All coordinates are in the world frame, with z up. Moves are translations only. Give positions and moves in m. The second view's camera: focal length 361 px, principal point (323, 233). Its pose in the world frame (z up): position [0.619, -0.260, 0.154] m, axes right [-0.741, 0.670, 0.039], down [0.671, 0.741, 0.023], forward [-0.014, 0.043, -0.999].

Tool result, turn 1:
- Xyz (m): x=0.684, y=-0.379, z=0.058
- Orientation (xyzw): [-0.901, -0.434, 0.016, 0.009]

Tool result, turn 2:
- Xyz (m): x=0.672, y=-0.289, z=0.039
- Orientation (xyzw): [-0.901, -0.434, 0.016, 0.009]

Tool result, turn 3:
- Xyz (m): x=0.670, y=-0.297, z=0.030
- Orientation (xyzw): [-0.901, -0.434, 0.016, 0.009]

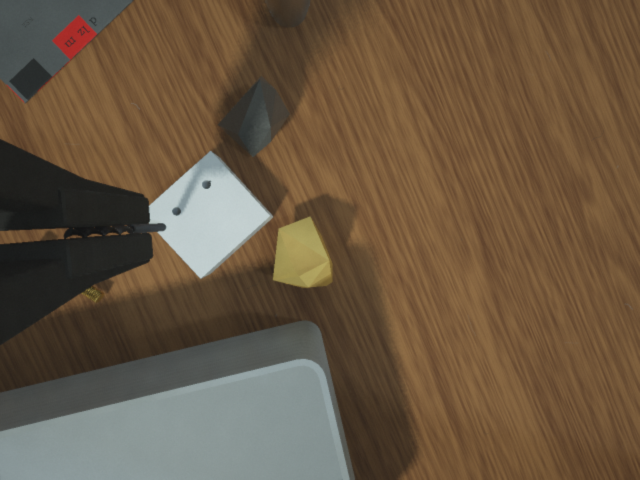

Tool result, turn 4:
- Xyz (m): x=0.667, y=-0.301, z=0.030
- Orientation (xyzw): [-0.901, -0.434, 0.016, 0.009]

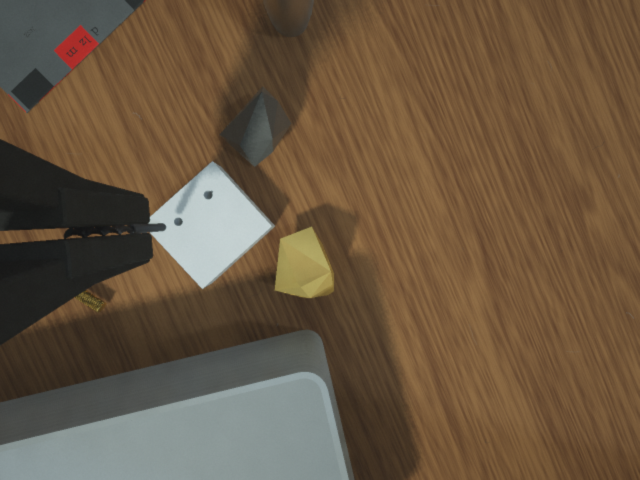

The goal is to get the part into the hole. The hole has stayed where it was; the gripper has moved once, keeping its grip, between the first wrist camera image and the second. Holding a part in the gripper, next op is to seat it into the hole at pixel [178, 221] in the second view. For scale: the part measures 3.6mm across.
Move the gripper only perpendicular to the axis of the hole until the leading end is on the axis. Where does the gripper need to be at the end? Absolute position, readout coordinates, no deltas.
x=0.663, y=-0.301, z=0.030
